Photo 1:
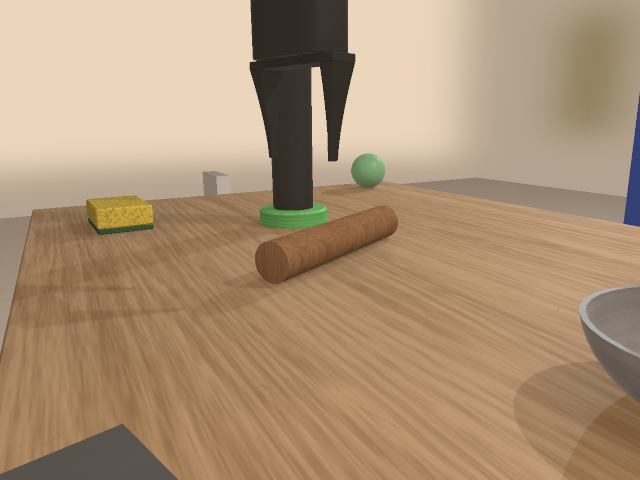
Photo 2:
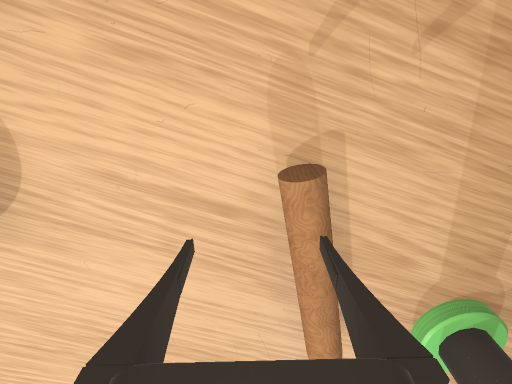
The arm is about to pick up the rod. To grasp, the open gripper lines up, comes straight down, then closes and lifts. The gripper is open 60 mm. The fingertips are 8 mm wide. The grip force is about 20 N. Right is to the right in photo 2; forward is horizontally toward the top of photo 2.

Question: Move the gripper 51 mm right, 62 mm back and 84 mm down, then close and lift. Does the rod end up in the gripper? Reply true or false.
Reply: true
